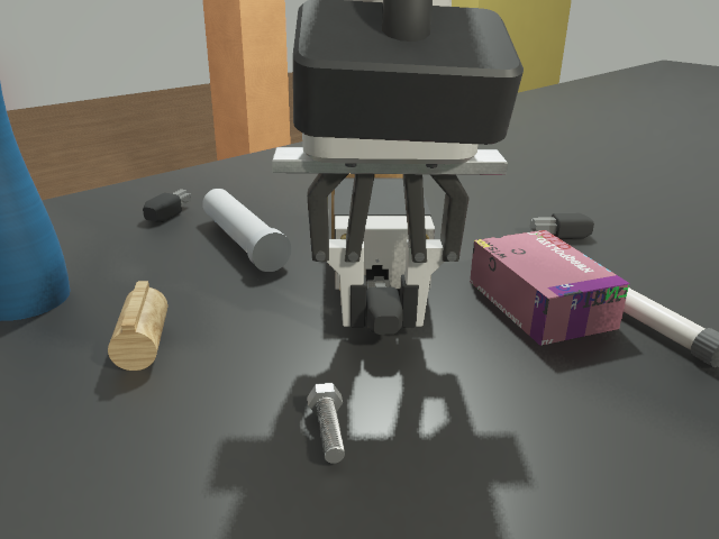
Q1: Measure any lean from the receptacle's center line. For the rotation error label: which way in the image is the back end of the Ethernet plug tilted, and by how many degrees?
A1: Right, 2°
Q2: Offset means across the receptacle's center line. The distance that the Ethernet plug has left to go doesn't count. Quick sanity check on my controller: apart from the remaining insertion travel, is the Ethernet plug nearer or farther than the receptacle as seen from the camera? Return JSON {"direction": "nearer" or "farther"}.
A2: {"direction": "farther"}
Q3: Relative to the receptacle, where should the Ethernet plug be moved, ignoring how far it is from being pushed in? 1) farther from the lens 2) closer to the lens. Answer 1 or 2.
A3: 2
